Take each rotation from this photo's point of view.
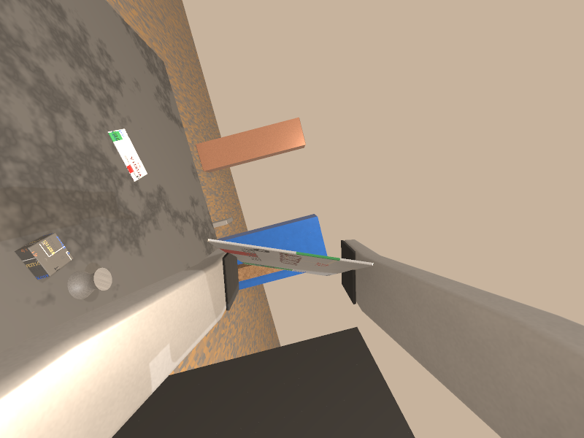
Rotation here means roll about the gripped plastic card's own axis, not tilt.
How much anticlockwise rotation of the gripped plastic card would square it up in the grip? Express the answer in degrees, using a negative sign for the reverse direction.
11

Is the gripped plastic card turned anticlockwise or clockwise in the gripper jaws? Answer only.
Clockwise

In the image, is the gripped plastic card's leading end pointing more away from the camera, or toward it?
Away
